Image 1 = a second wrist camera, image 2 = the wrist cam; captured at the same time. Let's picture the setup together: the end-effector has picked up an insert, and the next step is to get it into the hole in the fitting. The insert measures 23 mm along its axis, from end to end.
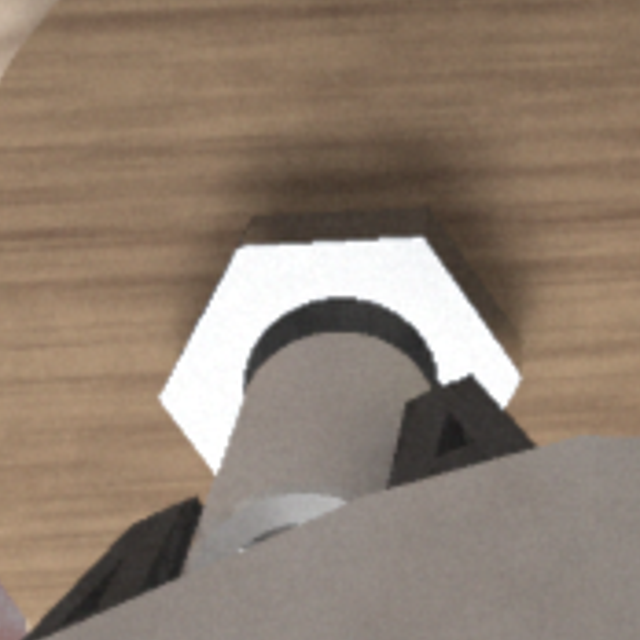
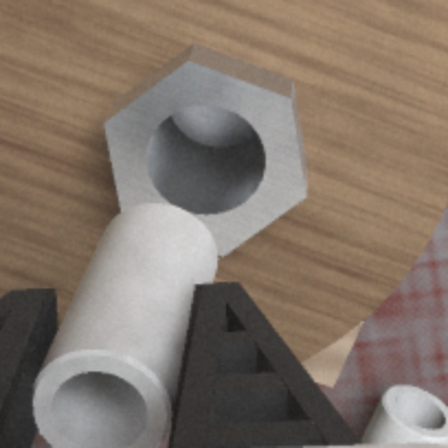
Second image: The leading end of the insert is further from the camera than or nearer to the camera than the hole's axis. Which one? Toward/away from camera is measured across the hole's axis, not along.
further
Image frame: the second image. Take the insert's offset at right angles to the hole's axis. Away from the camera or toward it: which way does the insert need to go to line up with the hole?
toward
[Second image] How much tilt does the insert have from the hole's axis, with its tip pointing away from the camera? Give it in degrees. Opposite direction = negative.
-5
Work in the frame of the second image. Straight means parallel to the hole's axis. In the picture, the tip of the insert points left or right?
right
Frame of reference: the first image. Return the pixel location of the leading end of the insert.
(337, 427)
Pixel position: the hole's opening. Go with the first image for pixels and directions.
(341, 387)
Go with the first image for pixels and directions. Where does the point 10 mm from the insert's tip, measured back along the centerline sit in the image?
(323, 495)
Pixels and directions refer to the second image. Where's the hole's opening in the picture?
(206, 160)
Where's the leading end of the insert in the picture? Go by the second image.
(158, 255)
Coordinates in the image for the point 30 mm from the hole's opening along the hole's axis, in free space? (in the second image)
(171, 307)
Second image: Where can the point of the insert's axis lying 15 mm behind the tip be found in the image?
(123, 350)
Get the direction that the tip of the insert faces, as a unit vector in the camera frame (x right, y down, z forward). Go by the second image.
[0.04, -0.31, 0.95]
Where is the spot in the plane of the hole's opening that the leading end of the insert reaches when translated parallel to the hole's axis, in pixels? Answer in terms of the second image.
(177, 189)
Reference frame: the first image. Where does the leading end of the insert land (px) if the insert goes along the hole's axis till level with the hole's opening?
(364, 325)
